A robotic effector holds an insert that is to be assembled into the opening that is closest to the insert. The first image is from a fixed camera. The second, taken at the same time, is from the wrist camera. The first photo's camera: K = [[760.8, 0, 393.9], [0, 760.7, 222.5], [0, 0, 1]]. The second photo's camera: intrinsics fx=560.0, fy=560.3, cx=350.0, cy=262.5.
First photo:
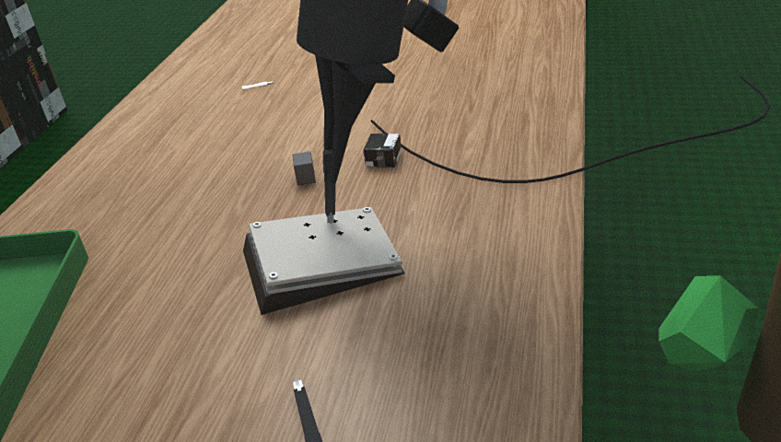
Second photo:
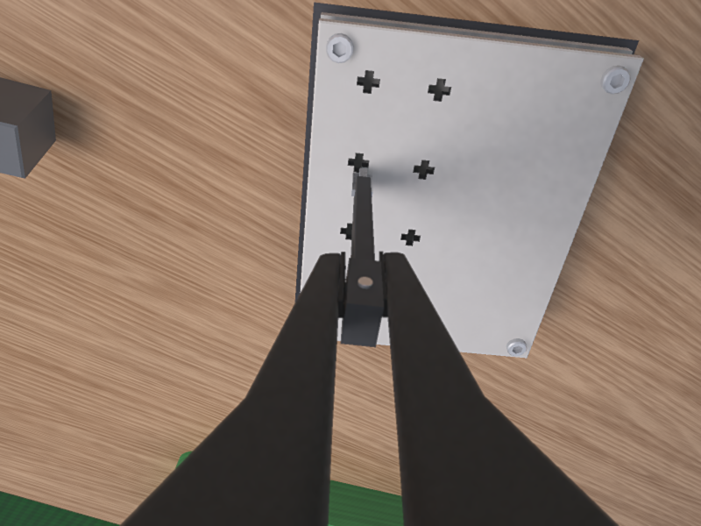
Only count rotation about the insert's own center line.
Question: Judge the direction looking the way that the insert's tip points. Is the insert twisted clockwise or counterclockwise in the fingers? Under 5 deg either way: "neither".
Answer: Clockwise
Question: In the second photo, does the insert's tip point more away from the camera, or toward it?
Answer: Away
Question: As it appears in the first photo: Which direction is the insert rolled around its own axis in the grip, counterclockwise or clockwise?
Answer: Clockwise
